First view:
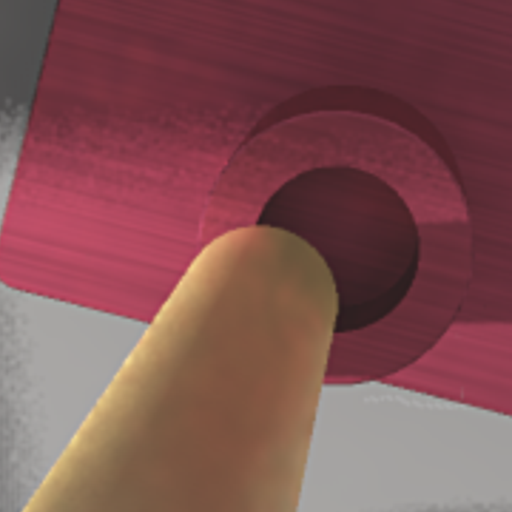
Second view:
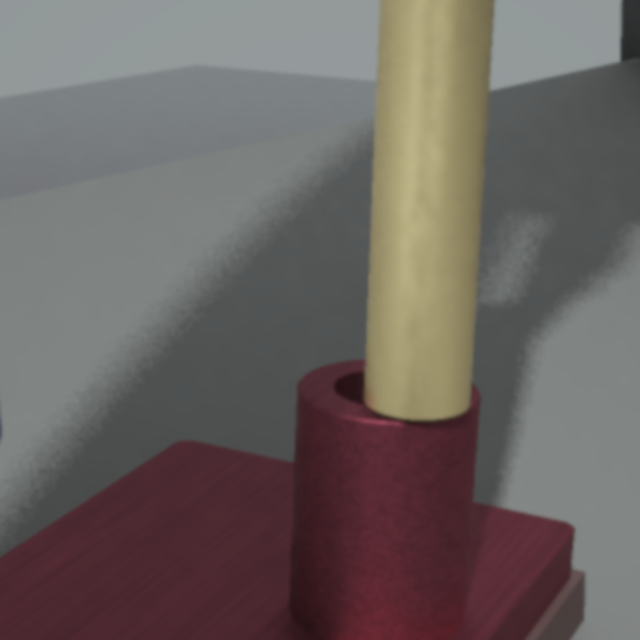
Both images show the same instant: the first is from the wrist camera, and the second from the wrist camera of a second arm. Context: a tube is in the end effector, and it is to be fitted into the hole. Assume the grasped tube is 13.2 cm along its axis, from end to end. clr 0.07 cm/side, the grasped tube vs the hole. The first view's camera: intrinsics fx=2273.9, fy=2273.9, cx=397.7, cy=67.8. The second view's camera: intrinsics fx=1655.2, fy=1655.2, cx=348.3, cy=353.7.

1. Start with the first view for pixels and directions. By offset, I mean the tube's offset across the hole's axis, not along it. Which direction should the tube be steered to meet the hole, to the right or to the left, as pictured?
It should be steered to the right.

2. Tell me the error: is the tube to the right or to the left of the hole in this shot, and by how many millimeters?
To the left, 8.3 millimeters

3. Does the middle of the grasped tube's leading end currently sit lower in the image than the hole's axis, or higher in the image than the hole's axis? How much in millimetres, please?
Lower, 5.7 mm

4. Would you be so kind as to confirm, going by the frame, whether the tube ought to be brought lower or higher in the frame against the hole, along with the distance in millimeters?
Higher, 5.7 mm

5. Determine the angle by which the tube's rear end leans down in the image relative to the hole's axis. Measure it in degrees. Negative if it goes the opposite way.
-1

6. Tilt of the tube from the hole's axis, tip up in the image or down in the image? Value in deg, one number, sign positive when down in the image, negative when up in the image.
1
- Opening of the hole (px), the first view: (335, 249)
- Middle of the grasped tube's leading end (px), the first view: (259, 303)
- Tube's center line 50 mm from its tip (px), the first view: (221, 392)
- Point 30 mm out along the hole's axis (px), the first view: (327, 293)
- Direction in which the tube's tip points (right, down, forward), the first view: [0.01, -0.05, 1.00]
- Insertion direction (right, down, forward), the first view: [0.00, -0.06, 1.00]
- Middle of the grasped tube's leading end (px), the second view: (417, 400)
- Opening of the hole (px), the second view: (388, 388)
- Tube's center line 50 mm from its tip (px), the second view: (432, 89)
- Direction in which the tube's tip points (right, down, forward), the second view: [-0.03, 0.94, 0.33]
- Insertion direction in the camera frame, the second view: [-0.04, 0.94, 0.33]
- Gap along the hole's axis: 1.5 mm
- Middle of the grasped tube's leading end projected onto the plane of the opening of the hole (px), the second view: (416, 409)
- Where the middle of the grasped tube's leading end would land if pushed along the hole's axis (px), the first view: (260, 300)
